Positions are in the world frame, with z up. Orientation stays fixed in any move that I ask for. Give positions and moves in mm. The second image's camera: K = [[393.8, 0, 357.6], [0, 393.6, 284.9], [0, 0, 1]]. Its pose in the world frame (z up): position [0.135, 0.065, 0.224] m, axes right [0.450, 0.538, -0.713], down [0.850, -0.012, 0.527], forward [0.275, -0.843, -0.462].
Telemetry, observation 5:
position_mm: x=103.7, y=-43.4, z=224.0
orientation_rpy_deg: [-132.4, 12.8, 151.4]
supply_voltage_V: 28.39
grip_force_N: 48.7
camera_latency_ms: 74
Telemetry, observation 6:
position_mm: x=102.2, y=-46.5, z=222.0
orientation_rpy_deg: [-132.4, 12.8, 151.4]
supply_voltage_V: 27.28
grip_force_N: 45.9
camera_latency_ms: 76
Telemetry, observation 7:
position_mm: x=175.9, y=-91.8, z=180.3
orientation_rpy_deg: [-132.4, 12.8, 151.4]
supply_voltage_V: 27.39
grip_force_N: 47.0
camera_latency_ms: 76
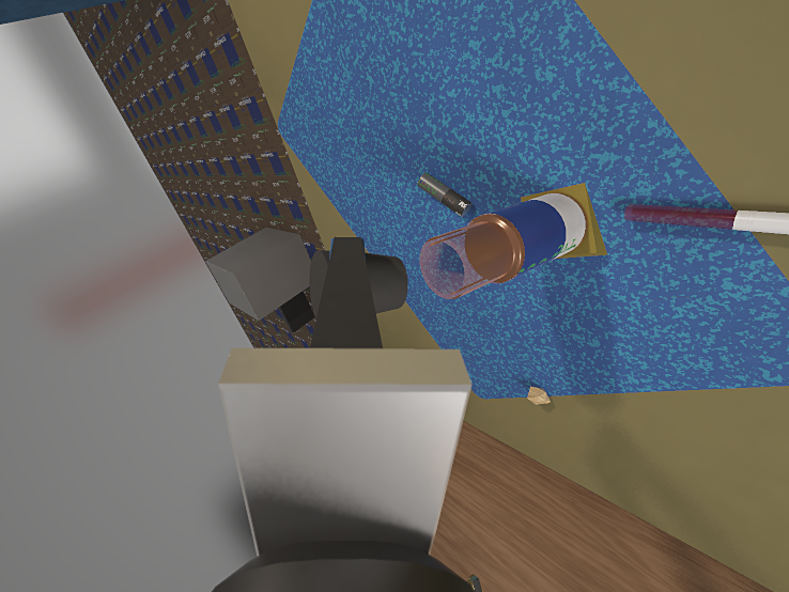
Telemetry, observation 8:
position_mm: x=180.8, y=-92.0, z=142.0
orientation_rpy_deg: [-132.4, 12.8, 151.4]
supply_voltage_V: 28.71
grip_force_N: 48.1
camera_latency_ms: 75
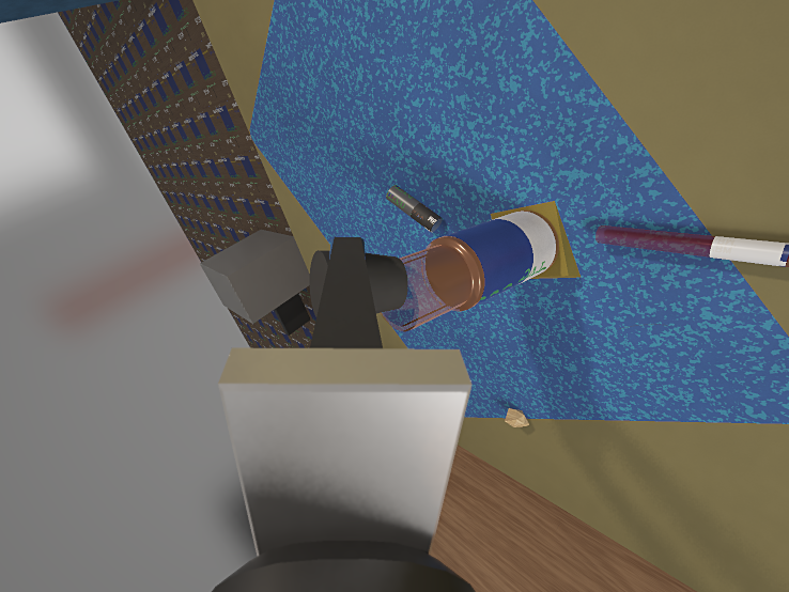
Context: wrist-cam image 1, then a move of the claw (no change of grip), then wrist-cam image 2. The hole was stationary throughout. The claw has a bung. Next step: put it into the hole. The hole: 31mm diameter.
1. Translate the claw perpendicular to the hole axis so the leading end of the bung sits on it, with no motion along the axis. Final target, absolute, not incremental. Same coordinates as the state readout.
x=190.2, y=-103.6, z=144.4

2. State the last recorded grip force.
48.1 N
